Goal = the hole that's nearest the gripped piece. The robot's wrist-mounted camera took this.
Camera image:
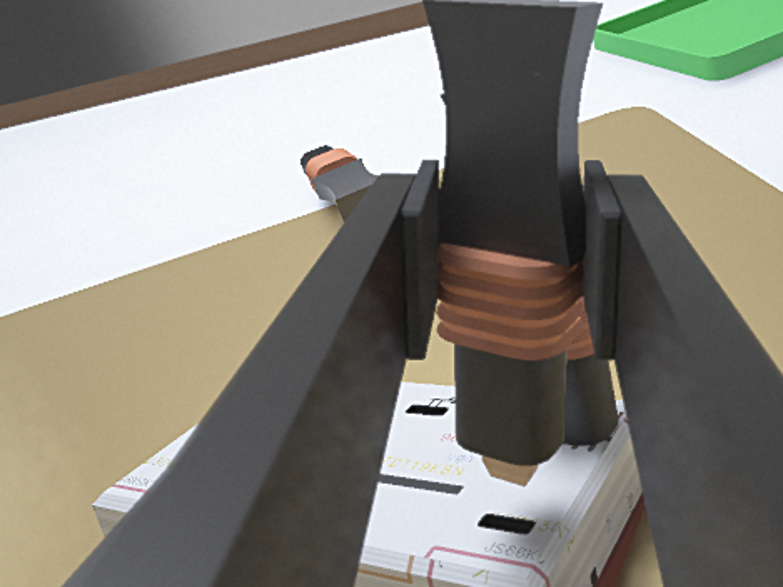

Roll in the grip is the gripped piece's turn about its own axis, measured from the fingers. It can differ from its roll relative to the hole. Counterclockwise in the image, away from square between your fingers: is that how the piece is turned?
No

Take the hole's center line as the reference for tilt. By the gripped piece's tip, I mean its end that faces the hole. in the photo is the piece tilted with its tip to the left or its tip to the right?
left

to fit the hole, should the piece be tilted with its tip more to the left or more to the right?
right

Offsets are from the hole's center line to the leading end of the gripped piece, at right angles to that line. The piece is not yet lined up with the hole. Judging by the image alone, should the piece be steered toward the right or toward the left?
Toward the left

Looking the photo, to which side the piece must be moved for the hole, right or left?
Left

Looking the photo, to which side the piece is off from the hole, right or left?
Right

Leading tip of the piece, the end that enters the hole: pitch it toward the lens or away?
Toward the lens
